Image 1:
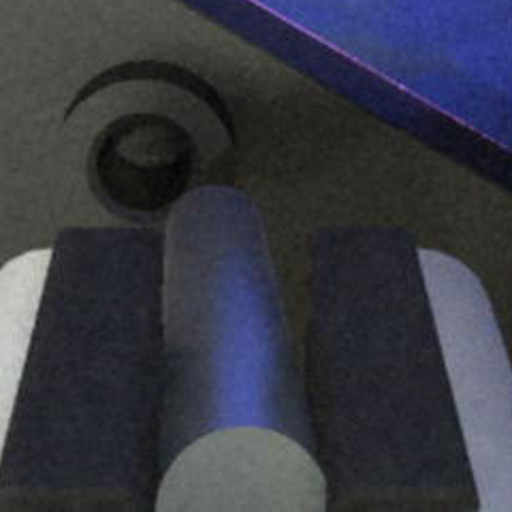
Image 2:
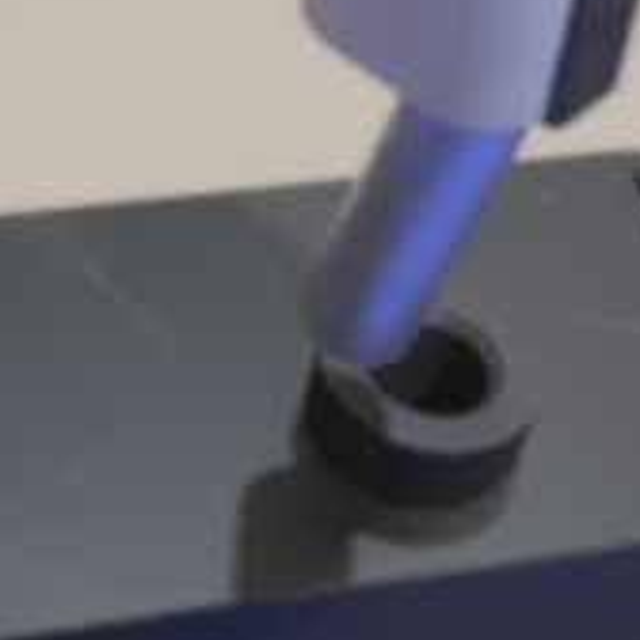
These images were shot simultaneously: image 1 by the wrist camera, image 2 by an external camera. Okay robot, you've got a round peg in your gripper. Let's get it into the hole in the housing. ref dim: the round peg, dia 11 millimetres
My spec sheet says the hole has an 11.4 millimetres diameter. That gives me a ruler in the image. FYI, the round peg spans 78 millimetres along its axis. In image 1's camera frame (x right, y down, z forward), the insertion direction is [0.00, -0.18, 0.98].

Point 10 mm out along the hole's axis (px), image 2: x=456, y=291
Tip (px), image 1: x=214, y=233
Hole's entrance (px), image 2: x=433, y=361
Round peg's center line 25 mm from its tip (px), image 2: x=441, y=154
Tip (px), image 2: x=357, y=315
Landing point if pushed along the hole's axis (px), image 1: x=215, y=206
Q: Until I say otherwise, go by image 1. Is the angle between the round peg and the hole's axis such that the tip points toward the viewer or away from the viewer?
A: Away
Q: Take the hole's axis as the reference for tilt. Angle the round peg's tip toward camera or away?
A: toward
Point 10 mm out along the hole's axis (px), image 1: x=139, y=198
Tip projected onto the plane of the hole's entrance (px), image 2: x=338, y=375
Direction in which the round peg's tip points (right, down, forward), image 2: [-0.30, 0.47, 0.83]
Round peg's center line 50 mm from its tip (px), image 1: x=228, y=372
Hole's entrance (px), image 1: x=144, y=168
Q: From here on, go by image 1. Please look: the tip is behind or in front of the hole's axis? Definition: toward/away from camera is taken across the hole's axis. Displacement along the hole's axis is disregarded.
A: Behind
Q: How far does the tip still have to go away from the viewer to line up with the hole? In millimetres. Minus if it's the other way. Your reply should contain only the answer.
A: -3.9
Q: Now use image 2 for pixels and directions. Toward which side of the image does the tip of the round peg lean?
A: Left
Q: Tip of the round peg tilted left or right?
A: Left
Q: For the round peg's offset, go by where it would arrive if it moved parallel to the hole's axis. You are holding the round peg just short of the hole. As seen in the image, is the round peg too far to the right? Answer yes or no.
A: No
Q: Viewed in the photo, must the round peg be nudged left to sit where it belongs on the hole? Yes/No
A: No
